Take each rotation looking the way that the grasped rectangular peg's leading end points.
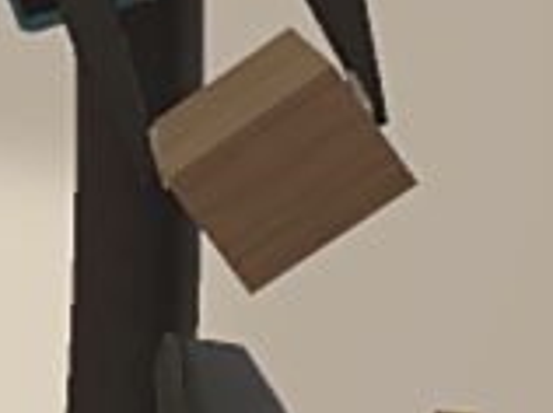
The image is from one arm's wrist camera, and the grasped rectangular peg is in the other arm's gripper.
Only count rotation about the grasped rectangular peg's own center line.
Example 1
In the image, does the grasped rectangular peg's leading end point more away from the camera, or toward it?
toward
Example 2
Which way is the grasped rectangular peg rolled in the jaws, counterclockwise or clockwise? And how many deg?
20° clockwise
